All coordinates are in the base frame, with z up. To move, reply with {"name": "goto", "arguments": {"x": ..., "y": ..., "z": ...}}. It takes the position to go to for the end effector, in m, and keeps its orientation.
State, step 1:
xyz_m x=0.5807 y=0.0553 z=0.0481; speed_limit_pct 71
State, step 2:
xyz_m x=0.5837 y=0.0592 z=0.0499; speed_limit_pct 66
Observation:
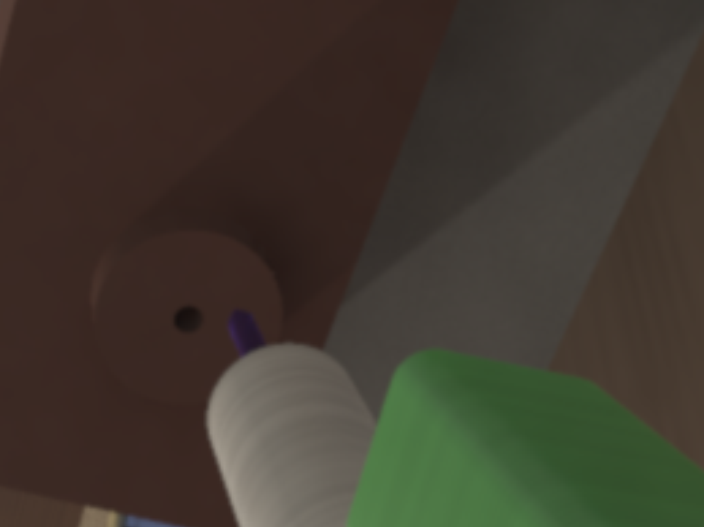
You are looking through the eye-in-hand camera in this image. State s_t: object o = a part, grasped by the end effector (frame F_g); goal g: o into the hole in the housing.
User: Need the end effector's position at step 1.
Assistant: x=0.5807 y=0.0553 z=0.0481
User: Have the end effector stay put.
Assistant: {"name": "goto", "arguments": {"x": 0.5837, "y": 0.0592, "z": 0.0499}}
